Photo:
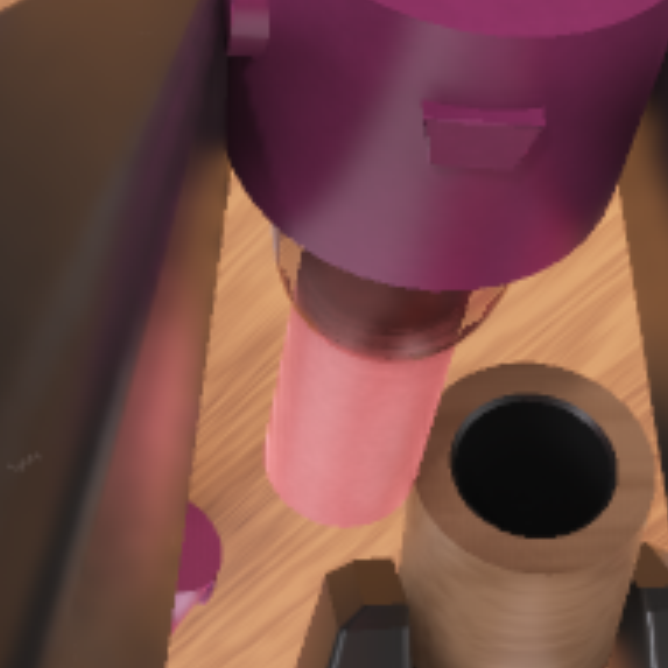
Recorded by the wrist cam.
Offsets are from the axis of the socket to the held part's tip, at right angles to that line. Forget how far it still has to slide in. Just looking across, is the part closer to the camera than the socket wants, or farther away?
closer
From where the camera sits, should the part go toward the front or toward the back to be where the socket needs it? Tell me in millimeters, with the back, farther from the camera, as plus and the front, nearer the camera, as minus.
+2.4 mm
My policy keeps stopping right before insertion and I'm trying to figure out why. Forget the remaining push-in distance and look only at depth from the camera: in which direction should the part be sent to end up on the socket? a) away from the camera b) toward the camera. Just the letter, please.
a
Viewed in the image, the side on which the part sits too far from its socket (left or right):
Left
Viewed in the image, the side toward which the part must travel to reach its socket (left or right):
Right
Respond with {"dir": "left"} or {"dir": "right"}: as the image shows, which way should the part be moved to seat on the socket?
{"dir": "right"}
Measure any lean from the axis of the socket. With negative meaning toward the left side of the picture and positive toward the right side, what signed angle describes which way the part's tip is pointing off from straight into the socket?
-6°
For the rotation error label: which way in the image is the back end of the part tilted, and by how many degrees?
Right, 6°
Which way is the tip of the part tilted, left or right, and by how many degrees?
Left, 6 degrees
